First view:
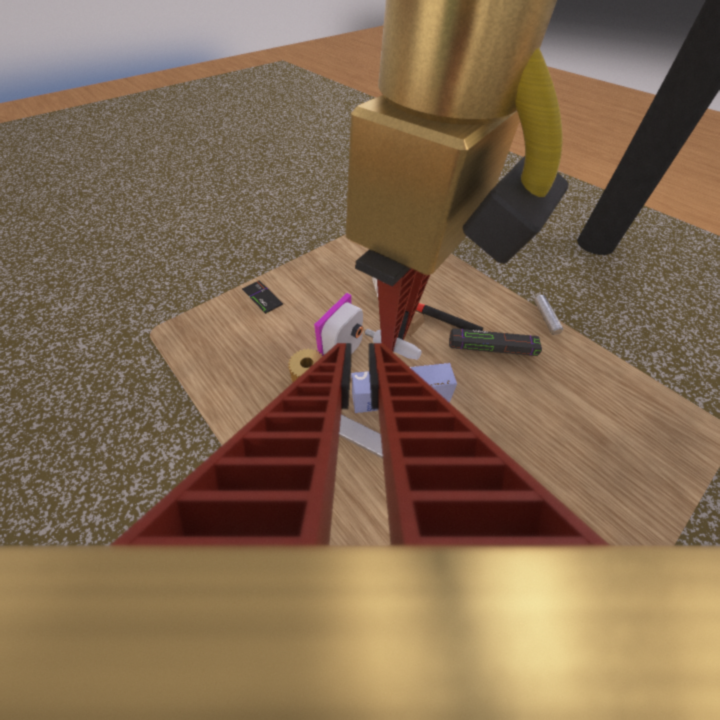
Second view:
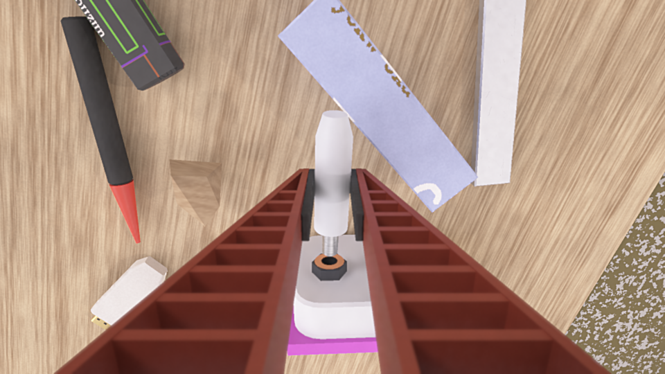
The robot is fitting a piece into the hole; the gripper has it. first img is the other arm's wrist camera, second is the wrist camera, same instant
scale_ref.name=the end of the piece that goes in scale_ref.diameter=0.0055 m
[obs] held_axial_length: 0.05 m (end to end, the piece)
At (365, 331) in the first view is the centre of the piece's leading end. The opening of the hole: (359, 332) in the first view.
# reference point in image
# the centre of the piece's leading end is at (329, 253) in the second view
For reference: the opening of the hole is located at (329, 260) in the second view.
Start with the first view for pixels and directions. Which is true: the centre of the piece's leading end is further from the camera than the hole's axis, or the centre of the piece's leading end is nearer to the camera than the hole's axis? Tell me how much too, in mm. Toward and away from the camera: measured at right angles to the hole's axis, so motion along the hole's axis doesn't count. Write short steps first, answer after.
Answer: The first view: tip at (365, 331), hole at (359, 332)
The second view: tip at (329, 253), hole at (329, 260)
Let g be the gap along the axis, d the offset away from the first view's camera, and s the offset downward in the first view
s ≈ -3.1 mm
In the first view it looks 4.4 mm out along the axis: 0.93 g + 0.37 d = 4.4
In the second view it looks 0.2 mm across the axis (right is positive): -0.63 d + 0.77 s = 0.2
Solving: g = 6.4 mm, d = -4.1 mm
Answer: 4.1 mm nearer
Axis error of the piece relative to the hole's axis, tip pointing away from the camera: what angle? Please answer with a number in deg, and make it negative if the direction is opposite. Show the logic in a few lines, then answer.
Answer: If it were straight, the piece would be seen about 69° from end-on
It's seen about 63° from end-on
Its rear end leans 69 - 63 = 6° nearer to the camera, so its tip points further from the camera
Answer: 6
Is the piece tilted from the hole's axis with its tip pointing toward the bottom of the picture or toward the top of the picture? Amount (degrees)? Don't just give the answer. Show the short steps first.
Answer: Tip at (365, 331)
50 mm back along its center line: (418, 354)
If it were straight, that would be at (418, 358)
The difference has a component of 2.8 px toward the top of the picture
At about 1.28 px/mm, that's 2.8 / 1.28 = 2.2 mm
Its rear end leans asin(2.2 / 50) = 3° that way, so its tip points toward the bottom of the picture
Answer: 3° down
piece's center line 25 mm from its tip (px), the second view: (332, 190)
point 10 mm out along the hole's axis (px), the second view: (329, 237)
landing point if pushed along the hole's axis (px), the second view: (329, 268)
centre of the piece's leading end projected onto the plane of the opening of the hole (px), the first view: (359, 328)
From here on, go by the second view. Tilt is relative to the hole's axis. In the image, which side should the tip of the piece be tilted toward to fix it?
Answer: Right
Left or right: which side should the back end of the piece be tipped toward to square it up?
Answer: Left
